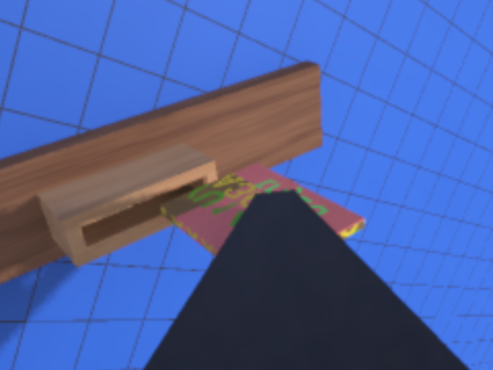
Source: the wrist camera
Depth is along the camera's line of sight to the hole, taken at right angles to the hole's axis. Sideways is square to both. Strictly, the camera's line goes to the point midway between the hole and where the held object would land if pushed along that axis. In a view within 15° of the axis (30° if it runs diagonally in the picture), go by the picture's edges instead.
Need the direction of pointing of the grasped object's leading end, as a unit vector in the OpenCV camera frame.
[-0.60, -0.39, 0.70]
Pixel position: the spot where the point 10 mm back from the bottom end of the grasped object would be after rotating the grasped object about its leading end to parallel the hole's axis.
(238, 204)
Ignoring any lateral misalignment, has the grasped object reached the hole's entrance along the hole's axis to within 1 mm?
Yes
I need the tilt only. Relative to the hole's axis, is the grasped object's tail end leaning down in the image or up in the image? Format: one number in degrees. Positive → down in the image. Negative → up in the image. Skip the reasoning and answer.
0
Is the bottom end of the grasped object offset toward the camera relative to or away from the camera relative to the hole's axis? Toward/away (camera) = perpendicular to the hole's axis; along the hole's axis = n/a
Away
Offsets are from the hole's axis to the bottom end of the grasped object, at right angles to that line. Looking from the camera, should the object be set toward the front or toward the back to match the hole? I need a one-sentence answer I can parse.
It should be set toward the front.
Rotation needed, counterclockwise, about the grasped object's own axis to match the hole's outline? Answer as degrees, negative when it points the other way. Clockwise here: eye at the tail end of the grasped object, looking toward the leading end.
-1
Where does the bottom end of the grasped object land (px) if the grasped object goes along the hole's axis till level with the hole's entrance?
(210, 186)
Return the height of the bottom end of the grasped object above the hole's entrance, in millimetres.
0.1 mm
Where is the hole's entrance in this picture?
(149, 211)
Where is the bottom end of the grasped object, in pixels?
(210, 187)
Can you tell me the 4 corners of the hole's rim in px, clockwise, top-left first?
(81, 228), (204, 178), (207, 196), (88, 248)
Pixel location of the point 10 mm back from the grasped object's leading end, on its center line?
(238, 204)
